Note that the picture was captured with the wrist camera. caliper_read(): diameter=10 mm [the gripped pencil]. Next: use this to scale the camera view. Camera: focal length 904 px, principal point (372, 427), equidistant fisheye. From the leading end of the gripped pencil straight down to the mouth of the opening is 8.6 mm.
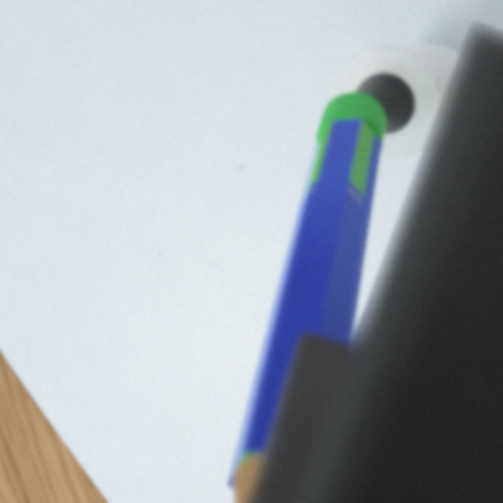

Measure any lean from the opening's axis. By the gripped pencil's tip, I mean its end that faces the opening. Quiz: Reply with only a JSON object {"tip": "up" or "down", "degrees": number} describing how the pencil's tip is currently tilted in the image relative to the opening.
{"tip": "up", "degrees": 21}

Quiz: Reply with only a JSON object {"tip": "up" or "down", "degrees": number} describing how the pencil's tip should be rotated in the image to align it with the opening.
{"tip": "down", "degrees": 21}

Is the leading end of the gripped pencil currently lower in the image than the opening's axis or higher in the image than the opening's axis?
Lower

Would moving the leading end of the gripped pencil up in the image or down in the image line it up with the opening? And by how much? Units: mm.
1.7 mm up

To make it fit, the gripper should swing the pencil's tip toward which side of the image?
Right

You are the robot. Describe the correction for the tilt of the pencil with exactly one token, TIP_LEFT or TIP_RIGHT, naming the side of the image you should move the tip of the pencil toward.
TIP_RIGHT

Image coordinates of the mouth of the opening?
(384, 103)

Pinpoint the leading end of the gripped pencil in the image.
(354, 118)

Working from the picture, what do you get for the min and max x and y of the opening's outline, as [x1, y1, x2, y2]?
[352, 72, 415, 135]

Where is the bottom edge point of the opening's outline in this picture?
(383, 135)

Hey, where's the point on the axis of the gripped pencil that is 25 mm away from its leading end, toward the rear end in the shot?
(336, 199)

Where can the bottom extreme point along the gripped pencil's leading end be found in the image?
(355, 140)

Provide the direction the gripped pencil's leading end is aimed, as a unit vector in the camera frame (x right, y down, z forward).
[0.08, -0.71, 0.70]

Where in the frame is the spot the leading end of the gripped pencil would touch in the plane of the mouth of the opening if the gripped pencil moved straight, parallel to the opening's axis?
(367, 113)

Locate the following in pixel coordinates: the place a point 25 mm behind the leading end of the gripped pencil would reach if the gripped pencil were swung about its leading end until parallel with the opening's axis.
(306, 133)
